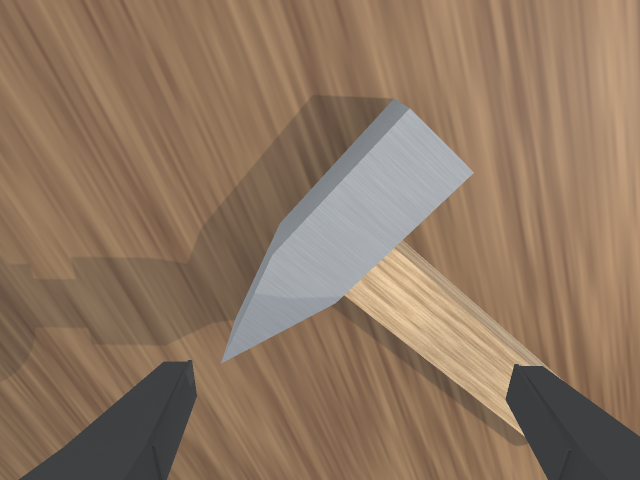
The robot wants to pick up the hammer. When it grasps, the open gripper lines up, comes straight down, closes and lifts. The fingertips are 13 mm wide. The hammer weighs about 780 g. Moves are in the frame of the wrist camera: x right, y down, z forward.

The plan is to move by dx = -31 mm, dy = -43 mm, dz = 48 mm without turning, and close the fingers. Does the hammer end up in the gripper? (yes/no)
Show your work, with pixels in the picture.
Open fingertips: (153, 230) and (379, 233)
Their height above the table: 14 mm
Way in: a finger hits the hammer at (387, 253).
Answer: no
